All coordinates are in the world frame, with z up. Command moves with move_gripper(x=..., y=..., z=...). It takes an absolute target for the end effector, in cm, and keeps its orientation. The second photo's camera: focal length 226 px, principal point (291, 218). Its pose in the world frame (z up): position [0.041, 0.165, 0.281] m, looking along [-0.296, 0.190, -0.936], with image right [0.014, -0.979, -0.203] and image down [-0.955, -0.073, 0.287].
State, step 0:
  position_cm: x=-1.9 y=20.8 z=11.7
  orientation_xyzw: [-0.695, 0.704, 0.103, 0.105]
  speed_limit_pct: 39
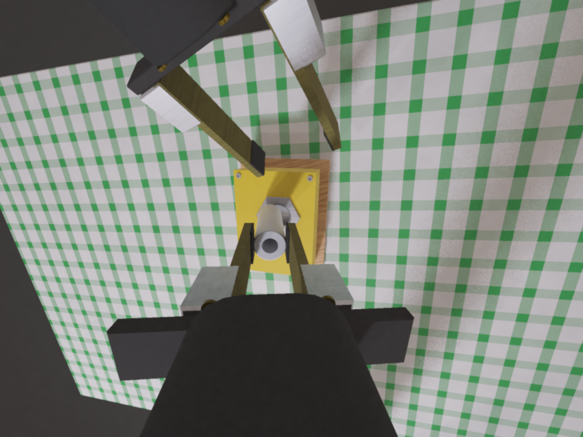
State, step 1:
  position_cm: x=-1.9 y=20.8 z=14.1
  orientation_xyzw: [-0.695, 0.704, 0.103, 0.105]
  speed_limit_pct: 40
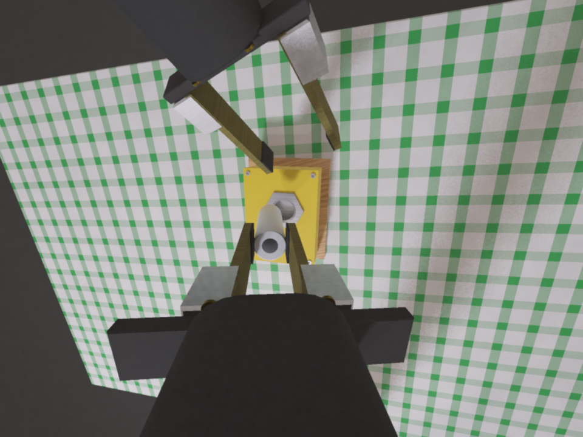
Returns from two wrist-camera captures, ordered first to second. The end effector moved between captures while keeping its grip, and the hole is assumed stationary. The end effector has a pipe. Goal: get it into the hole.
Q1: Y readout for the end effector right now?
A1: 20.8
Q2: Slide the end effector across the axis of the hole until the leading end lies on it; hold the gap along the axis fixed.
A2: move_gripper(x=-2.3, y=20.3, z=14.1)
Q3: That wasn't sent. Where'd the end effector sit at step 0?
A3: x=-1.9 y=20.8 z=11.7
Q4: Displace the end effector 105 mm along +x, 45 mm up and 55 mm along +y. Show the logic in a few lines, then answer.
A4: Now at x=-1.9 y=20.8 z=14.1
Move by x=10.5 y=5.5 z=4.5
x: -1.9 + 10.5 = 8.6
y: 20.8 + 5.5 = 26.3
z: 14.1 + 4.5 = 18.6
So: move_gripper(x=8.6, y=26.3, z=18.6)
